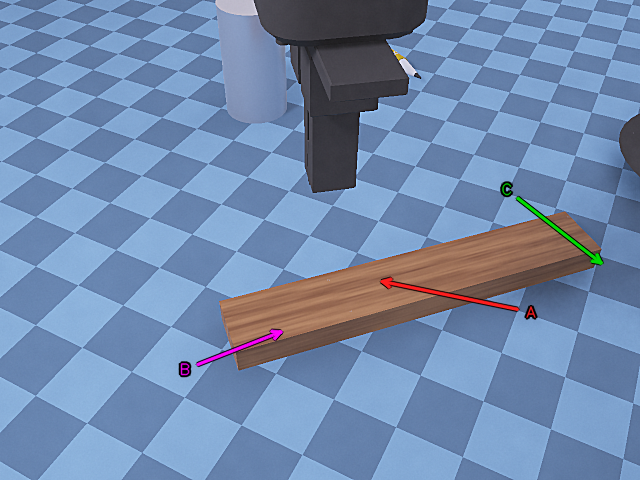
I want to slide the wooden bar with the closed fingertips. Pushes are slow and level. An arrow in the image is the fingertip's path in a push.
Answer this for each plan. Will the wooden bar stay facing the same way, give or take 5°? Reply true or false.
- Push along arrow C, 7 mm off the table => false
